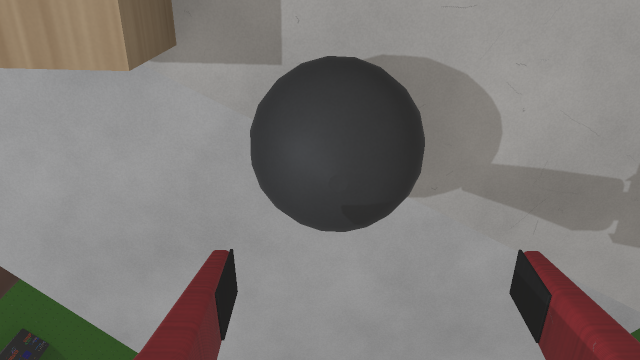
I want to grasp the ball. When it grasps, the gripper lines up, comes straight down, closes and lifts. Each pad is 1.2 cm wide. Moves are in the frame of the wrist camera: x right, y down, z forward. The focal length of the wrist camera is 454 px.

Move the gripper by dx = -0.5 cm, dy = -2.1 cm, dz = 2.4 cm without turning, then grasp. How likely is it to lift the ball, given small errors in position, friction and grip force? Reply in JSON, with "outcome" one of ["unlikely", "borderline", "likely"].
{"outcome": "unlikely"}

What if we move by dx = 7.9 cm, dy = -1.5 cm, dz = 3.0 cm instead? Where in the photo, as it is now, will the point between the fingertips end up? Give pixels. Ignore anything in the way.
(631, 199)

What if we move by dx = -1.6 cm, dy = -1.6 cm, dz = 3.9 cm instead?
(308, 196)

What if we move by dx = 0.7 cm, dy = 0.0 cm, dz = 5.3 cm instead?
(376, 240)

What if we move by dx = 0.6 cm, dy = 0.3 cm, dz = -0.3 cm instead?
(400, 287)

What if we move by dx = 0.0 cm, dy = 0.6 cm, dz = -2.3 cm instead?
(388, 331)
